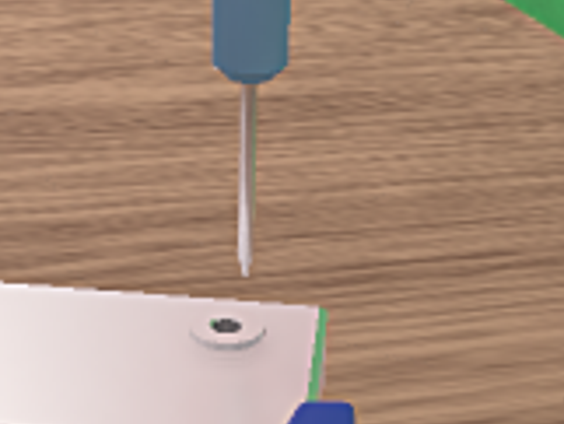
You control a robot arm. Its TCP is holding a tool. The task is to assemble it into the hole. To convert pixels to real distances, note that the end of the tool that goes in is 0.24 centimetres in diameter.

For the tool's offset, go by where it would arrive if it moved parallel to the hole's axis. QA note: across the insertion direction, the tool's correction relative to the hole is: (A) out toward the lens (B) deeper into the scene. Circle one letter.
A

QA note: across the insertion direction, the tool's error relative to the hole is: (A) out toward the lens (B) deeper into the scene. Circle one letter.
B

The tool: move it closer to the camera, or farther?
Closer

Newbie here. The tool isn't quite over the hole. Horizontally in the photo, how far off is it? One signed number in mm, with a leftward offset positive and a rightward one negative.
-2.6 mm

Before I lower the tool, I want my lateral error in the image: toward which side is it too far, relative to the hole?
The right.

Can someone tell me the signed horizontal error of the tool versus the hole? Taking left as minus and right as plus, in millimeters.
+2.6 mm
